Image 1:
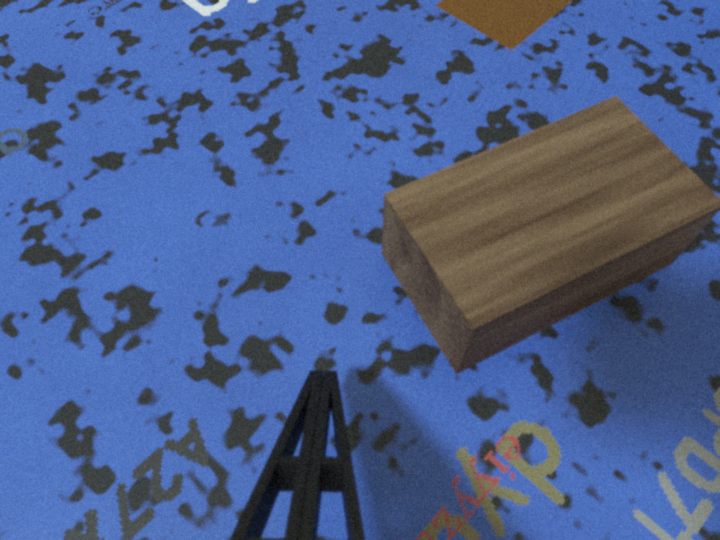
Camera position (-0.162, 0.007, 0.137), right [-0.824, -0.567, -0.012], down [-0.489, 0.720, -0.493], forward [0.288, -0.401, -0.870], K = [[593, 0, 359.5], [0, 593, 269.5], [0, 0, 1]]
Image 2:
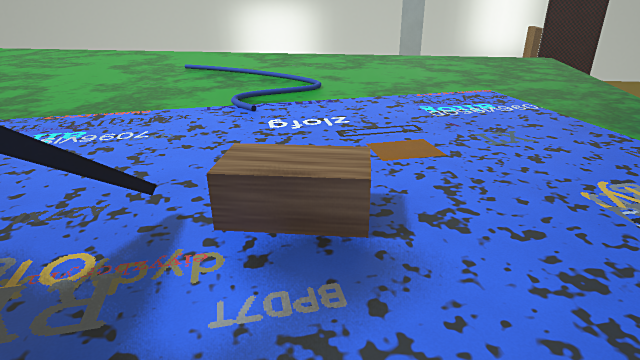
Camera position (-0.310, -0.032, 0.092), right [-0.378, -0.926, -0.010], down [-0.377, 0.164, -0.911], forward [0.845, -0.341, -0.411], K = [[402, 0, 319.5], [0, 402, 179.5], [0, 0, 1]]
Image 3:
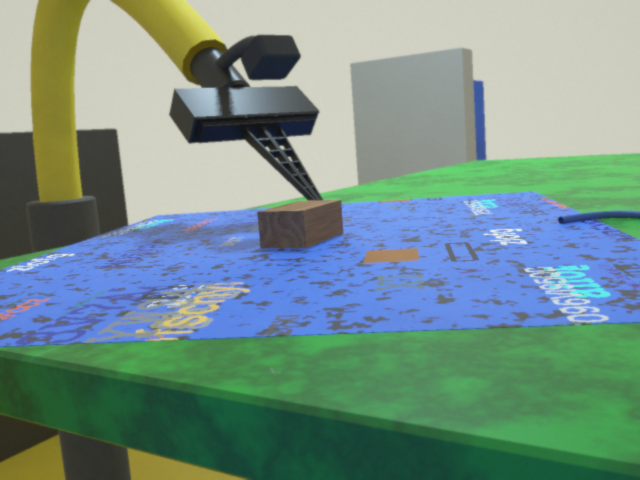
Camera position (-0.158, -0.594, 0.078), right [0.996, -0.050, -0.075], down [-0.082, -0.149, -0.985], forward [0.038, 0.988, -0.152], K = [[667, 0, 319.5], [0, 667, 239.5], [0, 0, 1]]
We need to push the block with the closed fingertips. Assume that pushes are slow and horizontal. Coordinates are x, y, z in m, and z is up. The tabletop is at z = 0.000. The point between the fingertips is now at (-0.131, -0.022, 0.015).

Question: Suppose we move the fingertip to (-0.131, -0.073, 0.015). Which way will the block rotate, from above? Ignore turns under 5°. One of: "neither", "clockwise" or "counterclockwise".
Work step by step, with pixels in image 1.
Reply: The push goes from (323, 380) to (446, 218).
In image 1, it goes mostly up.
The center of mass is at (538, 231).
The push's line passes left of the center of mass.
Pushing up, left of the center of mass, turns it clockwise.
Answer: clockwise

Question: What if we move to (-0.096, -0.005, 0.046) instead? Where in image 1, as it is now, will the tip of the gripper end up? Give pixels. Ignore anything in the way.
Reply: (91, 293)

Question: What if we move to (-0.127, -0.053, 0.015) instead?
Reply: (388, 269)
